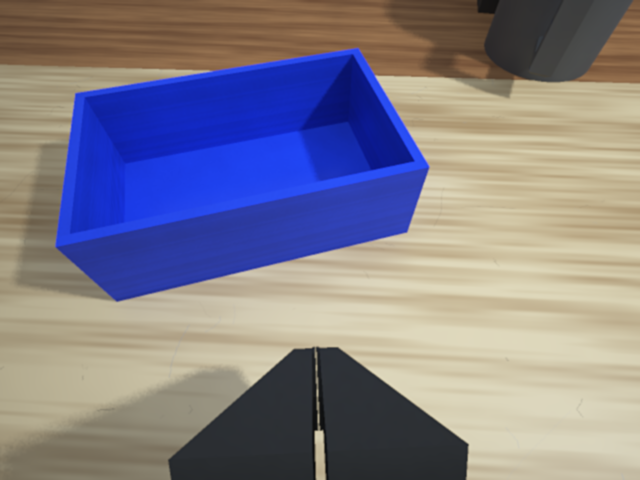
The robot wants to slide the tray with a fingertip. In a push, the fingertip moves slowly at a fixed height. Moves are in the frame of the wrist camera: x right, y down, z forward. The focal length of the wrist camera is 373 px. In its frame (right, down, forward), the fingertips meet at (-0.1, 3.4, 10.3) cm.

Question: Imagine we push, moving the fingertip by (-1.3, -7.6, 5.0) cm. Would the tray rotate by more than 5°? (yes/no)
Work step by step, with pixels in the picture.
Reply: The push goes from (316, 361) to (285, 136).
In the picture, it goes mostly up.
The center of mass is at (248, 173). Projected to the push's height, it's at (240, 138).
The push's line passes right of the center of mass.
Pushing up, right of the center of mass, turns it counterclockwise.
Answer: yes
